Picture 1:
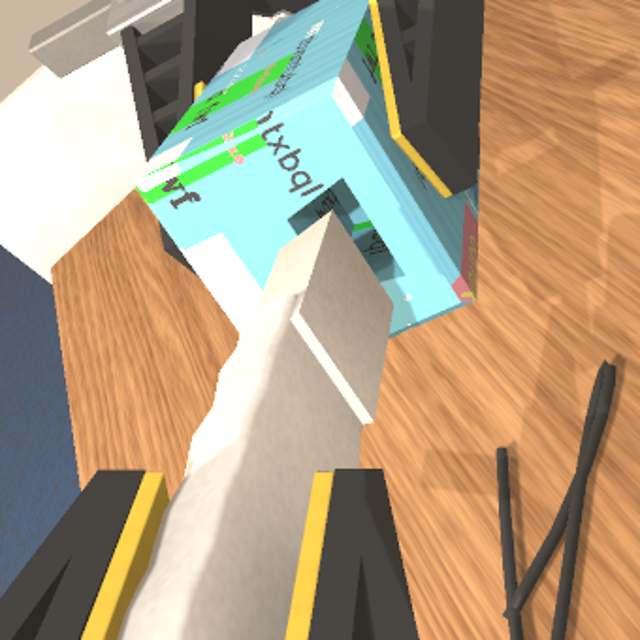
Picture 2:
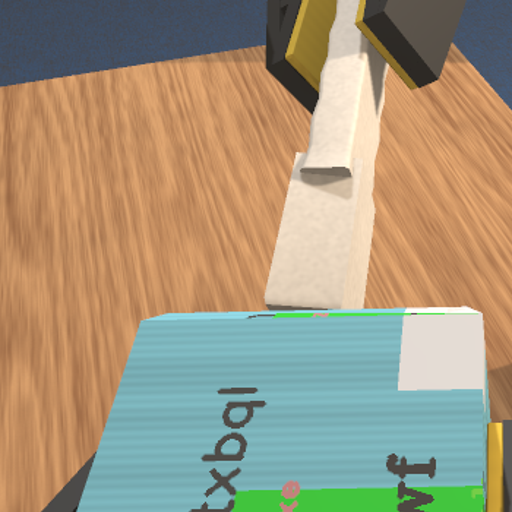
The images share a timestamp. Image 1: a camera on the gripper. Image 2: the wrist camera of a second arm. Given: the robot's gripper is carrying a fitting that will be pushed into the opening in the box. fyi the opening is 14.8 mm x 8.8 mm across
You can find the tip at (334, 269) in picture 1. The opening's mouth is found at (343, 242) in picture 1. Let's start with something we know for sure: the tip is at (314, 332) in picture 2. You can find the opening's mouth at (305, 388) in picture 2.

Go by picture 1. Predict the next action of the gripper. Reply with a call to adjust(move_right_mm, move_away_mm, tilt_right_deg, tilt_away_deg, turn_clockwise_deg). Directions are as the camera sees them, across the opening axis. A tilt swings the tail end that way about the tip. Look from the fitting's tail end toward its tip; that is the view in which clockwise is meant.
adjust(0.1, 0.1, 0, 0, 0)
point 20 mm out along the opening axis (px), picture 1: (314, 344)
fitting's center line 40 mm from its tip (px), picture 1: (251, 558)
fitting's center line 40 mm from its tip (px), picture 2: (357, 76)
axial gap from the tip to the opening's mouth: 6.2 mm
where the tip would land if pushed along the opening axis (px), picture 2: (305, 387)
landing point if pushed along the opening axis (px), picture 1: (342, 241)
